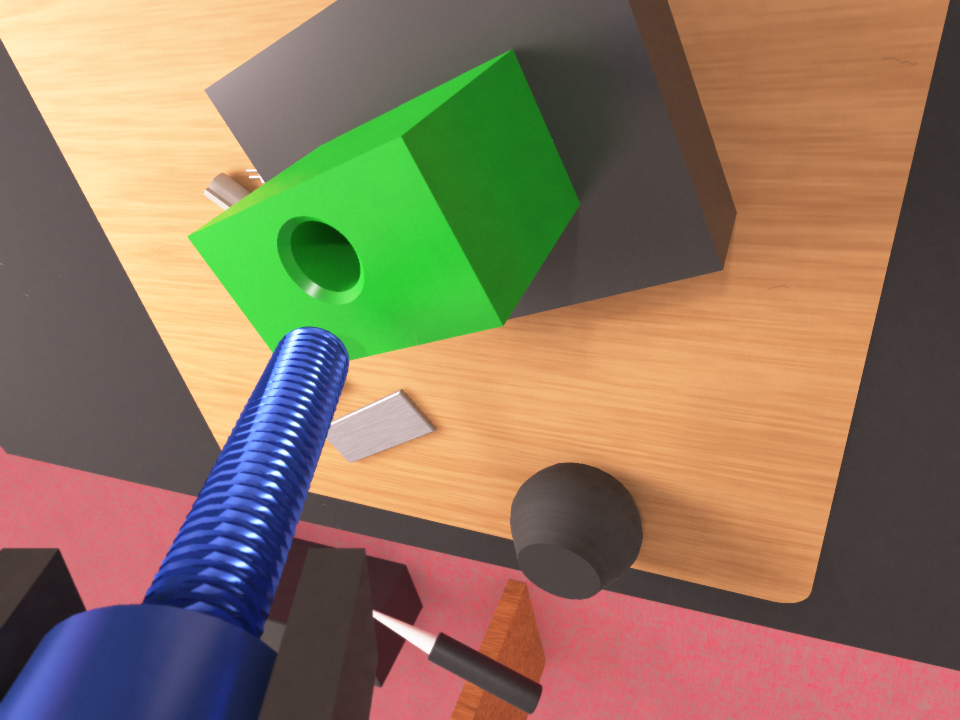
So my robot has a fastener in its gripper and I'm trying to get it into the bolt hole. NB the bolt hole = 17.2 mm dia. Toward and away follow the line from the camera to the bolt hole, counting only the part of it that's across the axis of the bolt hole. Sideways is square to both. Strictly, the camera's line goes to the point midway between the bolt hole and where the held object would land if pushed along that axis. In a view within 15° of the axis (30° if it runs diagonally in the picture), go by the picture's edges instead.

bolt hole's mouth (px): (320, 262)
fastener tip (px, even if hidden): (314, 357)
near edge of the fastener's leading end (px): (333, 335)
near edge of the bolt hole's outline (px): (339, 241)
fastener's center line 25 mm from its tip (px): (284, 425)
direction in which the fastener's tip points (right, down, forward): [0.00, -0.51, 0.86]
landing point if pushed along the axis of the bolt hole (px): (340, 329)
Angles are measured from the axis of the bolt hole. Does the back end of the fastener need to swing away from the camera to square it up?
Yes
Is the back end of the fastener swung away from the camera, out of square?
No
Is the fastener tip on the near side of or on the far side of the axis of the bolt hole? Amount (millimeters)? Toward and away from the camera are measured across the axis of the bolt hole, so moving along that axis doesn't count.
11.2 mm to the far side
